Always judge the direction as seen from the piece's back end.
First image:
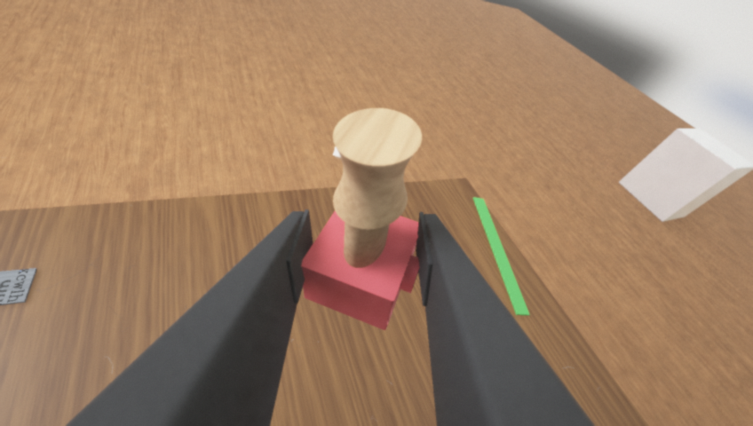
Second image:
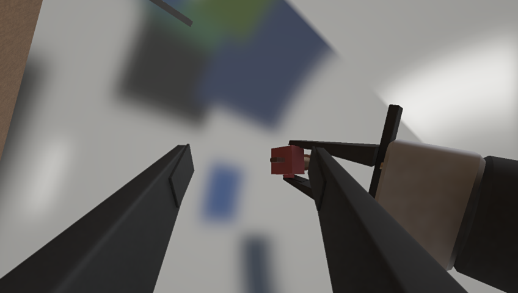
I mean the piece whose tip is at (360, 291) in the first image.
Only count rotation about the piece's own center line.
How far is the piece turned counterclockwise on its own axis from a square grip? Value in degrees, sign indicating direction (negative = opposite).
-19

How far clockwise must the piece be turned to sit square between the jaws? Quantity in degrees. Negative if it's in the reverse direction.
-19

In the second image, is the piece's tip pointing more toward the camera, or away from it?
Toward
